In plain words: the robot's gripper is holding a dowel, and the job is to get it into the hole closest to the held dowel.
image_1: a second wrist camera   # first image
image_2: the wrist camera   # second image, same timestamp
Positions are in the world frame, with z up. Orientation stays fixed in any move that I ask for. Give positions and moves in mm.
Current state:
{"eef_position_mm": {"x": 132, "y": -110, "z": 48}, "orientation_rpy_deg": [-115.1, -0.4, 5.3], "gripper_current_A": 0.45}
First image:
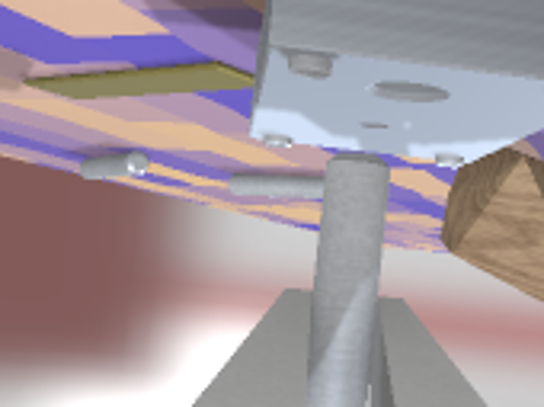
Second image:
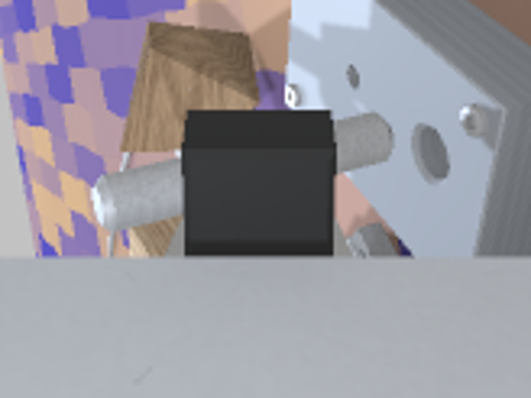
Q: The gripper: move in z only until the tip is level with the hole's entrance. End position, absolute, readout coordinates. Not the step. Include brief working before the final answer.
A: Now at {"x": 132, "y": -110, "z": 48}
Move by {"x": 0, "y": 0, "z": -9}
x: 132 + 0 = 132
y: -110 + 0 = -110
z: 48 - 9 = 39
Final answer: {"x": 132, "y": -110, "z": 39}
